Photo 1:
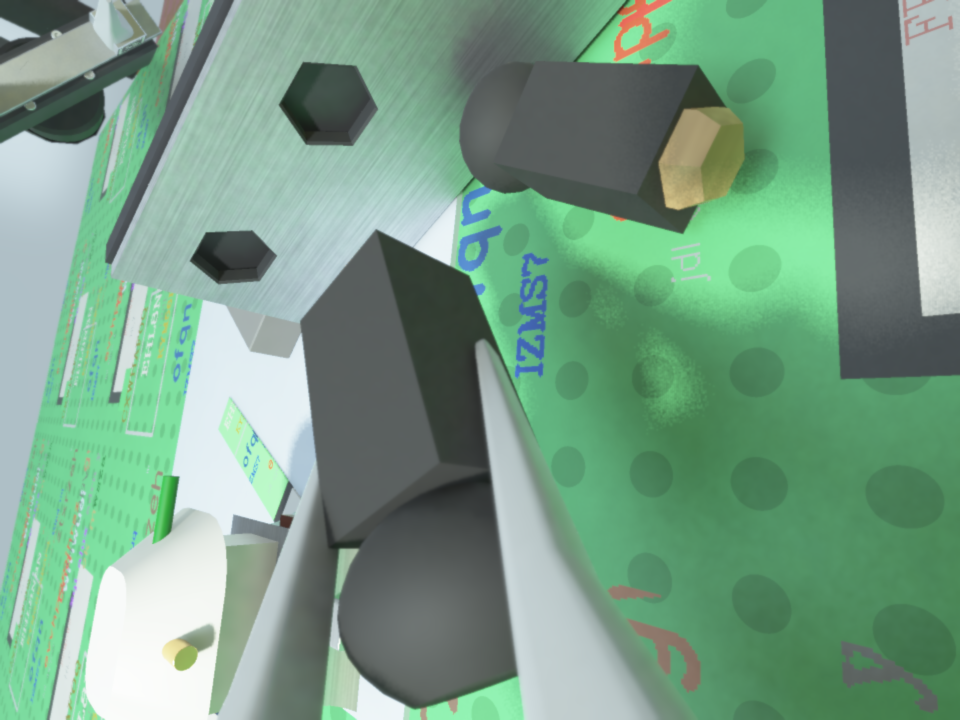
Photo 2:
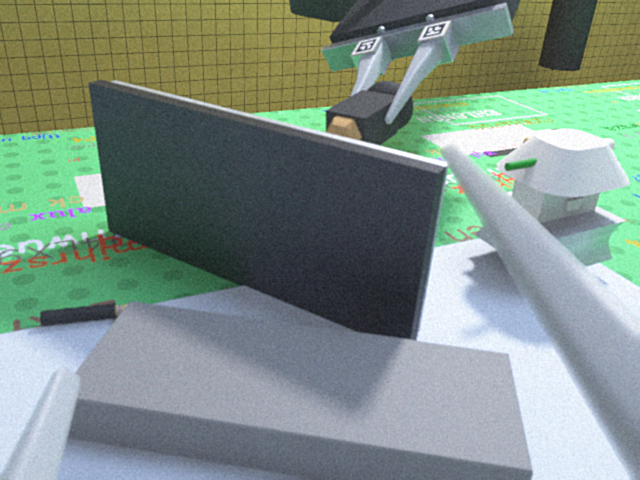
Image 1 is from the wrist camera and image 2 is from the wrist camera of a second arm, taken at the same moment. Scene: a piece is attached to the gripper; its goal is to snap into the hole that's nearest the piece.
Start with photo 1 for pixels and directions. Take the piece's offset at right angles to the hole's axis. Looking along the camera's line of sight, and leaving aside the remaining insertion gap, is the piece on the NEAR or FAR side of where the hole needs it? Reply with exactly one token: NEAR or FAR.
NEAR
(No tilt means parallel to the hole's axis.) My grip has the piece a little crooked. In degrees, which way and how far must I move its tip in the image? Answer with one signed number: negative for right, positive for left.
2°
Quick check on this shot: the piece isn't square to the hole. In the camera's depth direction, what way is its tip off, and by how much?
Away from the camera, 3°
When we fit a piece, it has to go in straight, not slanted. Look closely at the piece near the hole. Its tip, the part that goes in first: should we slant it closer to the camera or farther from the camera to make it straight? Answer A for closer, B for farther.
A
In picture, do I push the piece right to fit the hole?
Yes
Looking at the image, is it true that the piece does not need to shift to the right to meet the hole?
No
